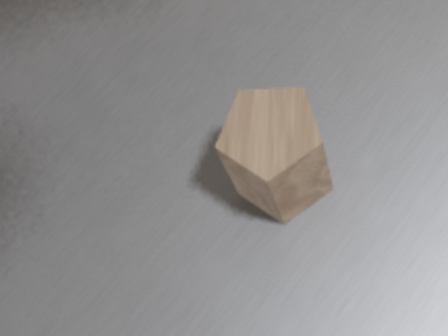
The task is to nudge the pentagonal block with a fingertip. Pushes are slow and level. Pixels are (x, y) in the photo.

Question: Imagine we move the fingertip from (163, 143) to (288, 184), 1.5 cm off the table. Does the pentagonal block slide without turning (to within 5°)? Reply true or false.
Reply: false
